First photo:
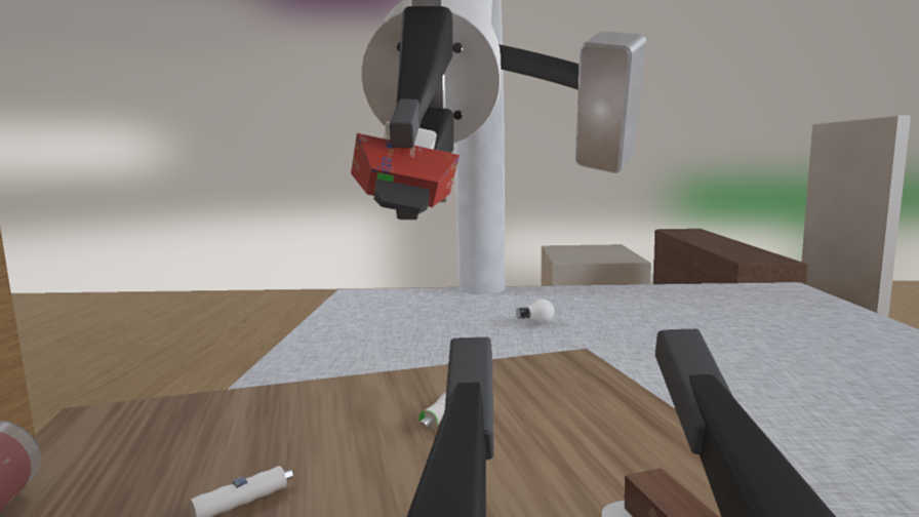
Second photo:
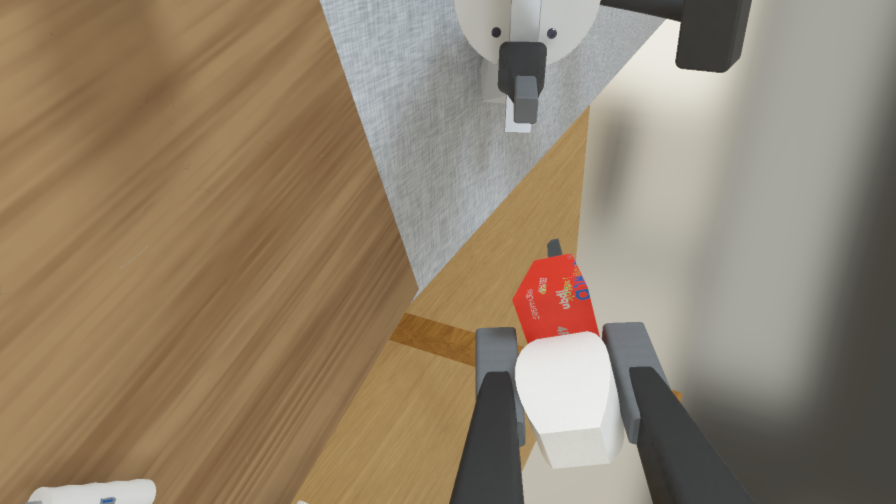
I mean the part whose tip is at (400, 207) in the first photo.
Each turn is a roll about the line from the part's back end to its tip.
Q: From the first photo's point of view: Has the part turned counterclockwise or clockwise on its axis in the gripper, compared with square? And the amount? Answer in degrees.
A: 14° clockwise
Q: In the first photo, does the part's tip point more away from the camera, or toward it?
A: Toward
